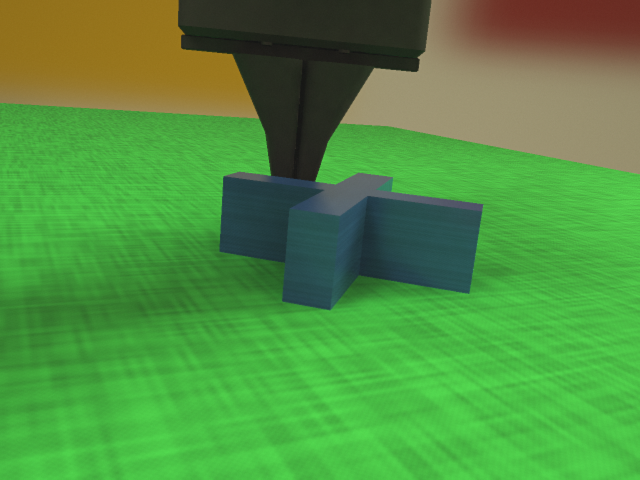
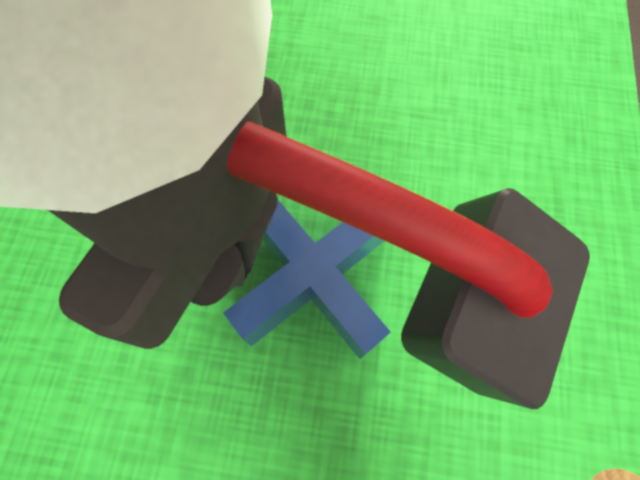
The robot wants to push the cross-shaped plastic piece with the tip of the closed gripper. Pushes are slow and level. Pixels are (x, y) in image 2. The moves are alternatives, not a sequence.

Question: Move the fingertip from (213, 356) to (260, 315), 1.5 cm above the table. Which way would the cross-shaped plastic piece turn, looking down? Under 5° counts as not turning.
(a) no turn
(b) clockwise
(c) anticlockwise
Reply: a

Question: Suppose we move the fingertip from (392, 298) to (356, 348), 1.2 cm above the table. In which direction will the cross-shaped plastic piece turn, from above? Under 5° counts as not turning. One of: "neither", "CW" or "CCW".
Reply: CW

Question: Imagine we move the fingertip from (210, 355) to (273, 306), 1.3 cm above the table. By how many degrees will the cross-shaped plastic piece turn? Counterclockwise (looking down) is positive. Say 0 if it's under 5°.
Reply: 0

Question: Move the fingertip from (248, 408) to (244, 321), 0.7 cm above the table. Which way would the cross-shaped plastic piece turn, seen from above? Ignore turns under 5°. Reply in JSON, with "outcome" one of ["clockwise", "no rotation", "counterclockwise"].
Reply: {"outcome": "clockwise"}

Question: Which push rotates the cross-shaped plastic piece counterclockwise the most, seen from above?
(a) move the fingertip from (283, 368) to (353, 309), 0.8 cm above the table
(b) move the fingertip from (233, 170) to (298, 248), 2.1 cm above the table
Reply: (a)

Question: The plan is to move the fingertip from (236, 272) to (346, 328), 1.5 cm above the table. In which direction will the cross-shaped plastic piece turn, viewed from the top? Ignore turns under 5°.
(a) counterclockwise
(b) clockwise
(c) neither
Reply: a

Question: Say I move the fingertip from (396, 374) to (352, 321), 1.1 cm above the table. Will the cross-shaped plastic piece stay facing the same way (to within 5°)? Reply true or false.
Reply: true

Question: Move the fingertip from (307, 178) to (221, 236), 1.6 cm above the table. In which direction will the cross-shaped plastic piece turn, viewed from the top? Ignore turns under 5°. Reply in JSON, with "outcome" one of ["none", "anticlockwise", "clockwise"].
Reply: {"outcome": "anticlockwise"}

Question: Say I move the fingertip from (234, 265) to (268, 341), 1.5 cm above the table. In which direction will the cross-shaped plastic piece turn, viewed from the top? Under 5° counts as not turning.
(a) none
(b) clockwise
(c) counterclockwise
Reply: c

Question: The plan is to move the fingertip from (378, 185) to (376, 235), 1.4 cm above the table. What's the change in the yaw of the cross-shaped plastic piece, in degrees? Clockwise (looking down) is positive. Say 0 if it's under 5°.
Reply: 16

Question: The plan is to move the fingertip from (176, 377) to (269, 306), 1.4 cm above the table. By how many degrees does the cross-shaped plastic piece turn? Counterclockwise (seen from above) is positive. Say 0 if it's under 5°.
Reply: 0

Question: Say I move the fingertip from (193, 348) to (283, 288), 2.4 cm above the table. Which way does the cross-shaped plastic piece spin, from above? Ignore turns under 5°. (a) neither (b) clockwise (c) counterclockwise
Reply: a

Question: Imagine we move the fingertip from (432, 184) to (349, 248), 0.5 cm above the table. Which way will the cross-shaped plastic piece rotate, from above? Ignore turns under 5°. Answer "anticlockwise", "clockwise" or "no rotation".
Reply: no rotation
